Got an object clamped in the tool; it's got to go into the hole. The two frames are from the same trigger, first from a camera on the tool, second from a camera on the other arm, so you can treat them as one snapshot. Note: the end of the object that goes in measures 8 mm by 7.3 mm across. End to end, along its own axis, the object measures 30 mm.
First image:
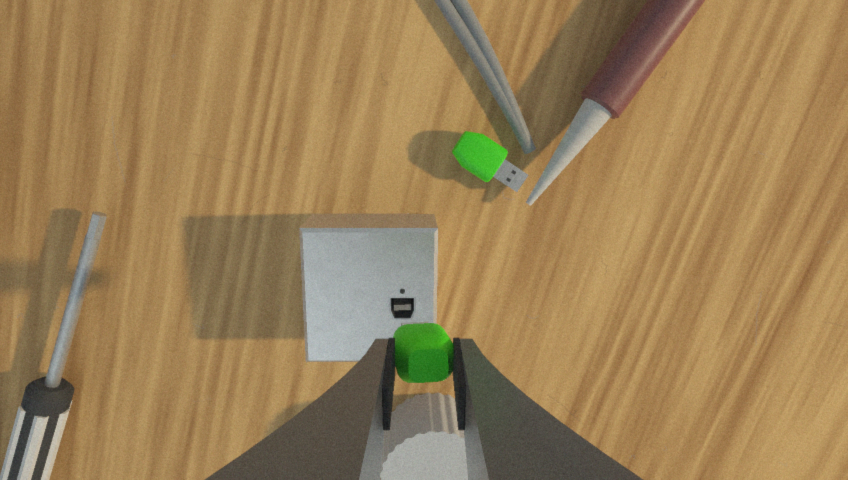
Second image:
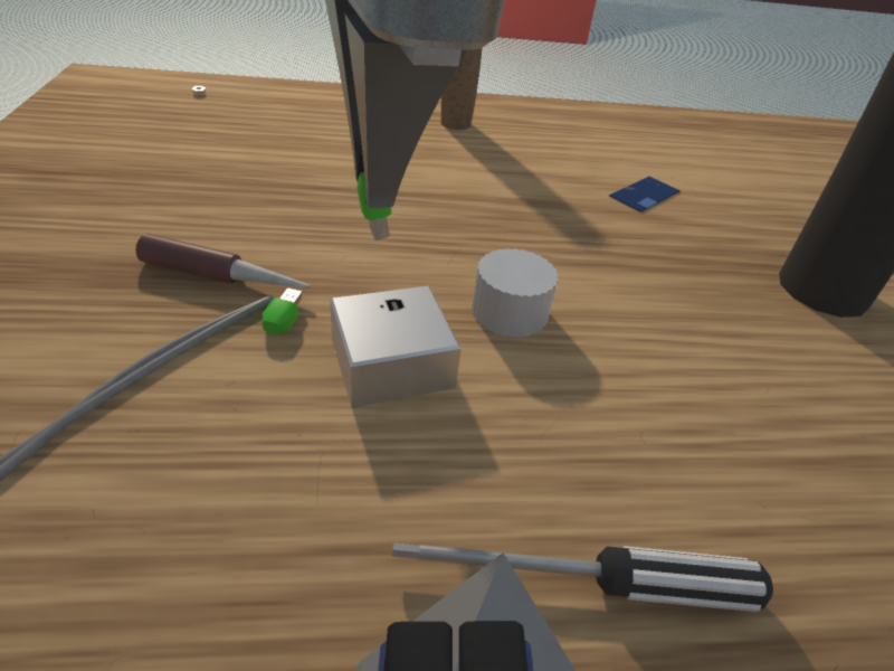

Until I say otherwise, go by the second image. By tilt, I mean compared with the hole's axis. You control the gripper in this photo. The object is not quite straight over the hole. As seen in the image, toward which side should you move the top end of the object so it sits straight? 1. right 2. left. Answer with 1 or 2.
1
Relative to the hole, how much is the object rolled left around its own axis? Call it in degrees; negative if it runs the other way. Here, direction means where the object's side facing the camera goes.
-1
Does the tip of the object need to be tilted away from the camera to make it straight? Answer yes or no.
yes
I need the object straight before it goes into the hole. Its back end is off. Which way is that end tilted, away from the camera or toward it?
Away from the camera.
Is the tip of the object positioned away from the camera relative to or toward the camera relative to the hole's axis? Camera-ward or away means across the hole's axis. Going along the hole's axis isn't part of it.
away
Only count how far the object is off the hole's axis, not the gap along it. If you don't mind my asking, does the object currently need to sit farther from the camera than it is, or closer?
closer
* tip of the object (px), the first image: (414, 333)
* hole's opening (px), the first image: (402, 308)
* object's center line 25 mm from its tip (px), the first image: (425, 359)
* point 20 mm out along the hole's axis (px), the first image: (402, 329)
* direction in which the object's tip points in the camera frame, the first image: [-0.13, -0.08, 0.99]
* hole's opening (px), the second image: (395, 304)
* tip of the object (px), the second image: (380, 235)
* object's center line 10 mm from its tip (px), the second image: (377, 216)
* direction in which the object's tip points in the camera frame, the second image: [0.08, 0.78, 0.62]
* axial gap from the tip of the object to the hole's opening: 39 mm
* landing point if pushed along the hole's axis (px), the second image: (379, 301)
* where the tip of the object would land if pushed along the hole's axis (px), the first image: (413, 290)
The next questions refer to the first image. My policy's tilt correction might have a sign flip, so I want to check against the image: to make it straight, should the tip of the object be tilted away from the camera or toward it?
The tip should be tilted toward the camera.
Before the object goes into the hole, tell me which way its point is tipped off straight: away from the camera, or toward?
Away
